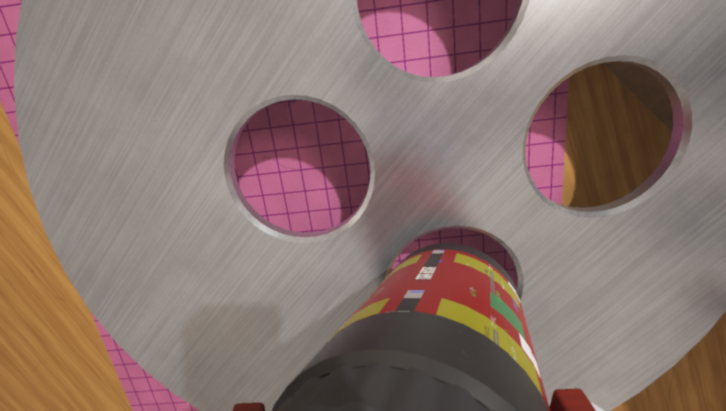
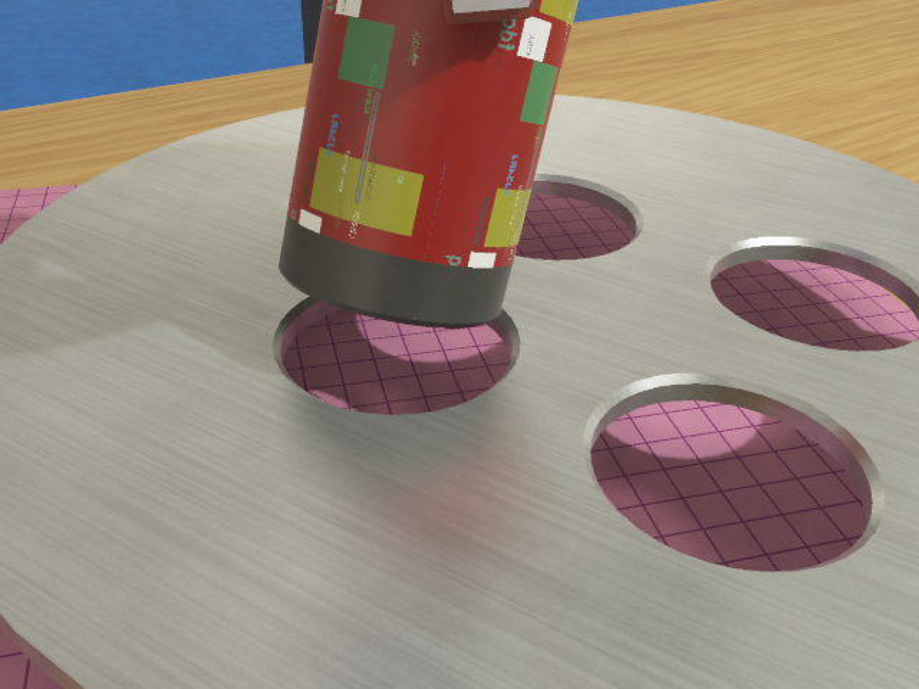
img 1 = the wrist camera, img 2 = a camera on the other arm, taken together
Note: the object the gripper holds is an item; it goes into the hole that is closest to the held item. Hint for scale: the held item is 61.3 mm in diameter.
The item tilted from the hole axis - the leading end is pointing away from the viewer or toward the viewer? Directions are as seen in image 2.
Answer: Toward

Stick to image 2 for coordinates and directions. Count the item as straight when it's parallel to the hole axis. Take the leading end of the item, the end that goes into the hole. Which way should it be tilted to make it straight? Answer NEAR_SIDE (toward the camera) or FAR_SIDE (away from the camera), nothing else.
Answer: FAR_SIDE

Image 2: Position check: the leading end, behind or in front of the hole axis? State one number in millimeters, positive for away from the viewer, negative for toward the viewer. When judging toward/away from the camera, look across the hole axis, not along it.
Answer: +3.3

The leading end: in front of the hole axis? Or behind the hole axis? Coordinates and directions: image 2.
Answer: Behind

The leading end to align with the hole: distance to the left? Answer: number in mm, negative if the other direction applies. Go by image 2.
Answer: -1.9

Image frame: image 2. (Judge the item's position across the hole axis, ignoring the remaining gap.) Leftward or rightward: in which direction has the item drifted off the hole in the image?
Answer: Leftward

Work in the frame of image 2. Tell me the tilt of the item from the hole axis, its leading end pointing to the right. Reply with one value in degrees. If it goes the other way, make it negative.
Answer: -12

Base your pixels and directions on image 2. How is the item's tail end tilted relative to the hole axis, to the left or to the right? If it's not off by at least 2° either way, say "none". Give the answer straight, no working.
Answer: Right
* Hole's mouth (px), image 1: (452, 289)
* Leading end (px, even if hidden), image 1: (450, 307)
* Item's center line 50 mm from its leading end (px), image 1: (437, 358)
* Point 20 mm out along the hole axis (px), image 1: (461, 314)
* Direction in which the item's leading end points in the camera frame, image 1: [0.31, -0.09, 0.95]
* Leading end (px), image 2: (389, 292)
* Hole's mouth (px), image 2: (397, 337)
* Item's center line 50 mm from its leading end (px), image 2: (428, 107)
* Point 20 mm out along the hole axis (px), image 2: (396, 274)
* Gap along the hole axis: 12.5 mm
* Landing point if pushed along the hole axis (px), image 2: (390, 330)
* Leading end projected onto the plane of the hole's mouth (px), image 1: (445, 292)
